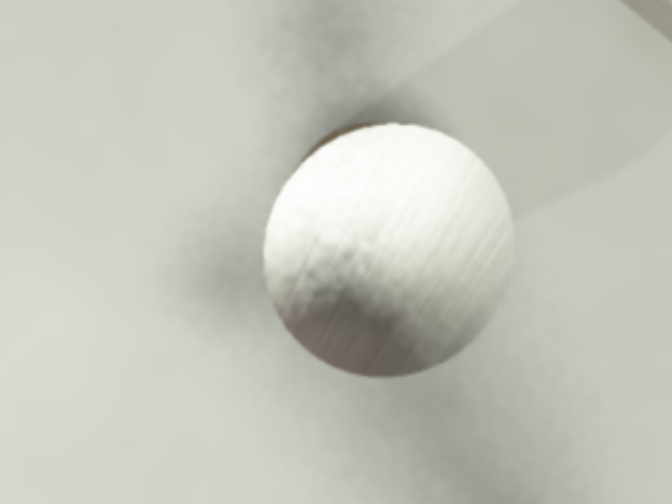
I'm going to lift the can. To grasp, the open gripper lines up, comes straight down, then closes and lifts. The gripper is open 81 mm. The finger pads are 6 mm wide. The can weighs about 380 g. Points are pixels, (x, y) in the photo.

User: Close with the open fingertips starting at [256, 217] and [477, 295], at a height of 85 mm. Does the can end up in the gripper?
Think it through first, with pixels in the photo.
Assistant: Way in: clear.
The fingers overlap it by 25 mm from their tips.
Width at the pads: 73 mm
Once gripped, the pads press on it about 5° from head-on.
Weight: about 380 g
Center of mass: [374, 230], 5 mm horizontally from the middle of where it's gripped
The pads can hold that.
Answer: Yes.
